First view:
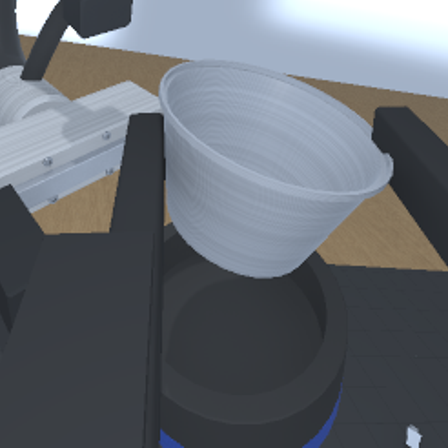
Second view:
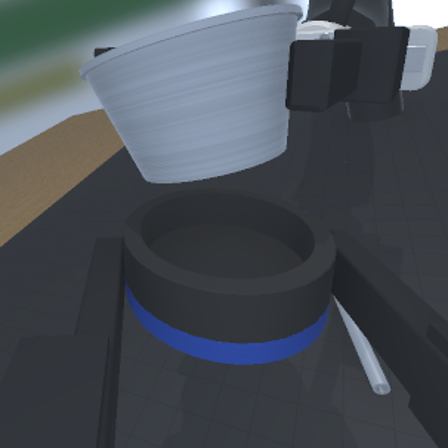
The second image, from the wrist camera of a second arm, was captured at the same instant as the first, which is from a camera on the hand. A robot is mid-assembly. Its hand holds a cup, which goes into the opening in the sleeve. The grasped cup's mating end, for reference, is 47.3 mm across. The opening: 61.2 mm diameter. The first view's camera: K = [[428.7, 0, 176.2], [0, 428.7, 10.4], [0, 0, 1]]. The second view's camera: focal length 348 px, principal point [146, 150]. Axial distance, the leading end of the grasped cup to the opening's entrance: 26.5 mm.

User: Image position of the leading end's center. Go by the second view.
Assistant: [212, 160]

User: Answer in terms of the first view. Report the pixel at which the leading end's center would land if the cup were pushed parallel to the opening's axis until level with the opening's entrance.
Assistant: [235, 275]

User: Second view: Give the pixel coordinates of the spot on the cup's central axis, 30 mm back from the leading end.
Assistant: [191, 72]

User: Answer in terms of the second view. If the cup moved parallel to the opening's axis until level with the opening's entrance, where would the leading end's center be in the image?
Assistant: [210, 230]

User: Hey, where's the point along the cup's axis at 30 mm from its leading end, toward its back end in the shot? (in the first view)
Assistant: [263, 135]

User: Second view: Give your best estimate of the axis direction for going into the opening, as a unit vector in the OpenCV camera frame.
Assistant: [0.03, 0.96, 0.28]

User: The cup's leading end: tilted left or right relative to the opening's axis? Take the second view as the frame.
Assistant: right

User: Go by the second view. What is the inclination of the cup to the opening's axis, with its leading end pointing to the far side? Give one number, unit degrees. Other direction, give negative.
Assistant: -6

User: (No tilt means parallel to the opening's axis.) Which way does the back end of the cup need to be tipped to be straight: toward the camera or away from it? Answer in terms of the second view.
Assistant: The back end needs to be tipped toward the camera.

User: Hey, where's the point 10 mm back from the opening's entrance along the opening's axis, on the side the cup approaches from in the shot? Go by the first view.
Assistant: [231, 267]

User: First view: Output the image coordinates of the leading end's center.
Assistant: [236, 213]

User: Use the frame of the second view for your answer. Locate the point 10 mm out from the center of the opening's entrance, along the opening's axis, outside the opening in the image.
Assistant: [224, 201]

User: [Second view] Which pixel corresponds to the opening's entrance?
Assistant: [223, 226]

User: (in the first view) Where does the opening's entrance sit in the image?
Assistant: [230, 290]

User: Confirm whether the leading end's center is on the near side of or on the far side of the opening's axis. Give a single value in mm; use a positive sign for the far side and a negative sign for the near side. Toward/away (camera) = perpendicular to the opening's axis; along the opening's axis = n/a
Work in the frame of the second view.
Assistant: -4.0

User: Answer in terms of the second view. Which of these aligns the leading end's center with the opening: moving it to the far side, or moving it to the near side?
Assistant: far side

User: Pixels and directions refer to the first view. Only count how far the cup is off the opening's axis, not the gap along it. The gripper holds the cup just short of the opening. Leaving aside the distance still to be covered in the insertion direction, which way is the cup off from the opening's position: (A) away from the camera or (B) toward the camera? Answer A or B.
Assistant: A
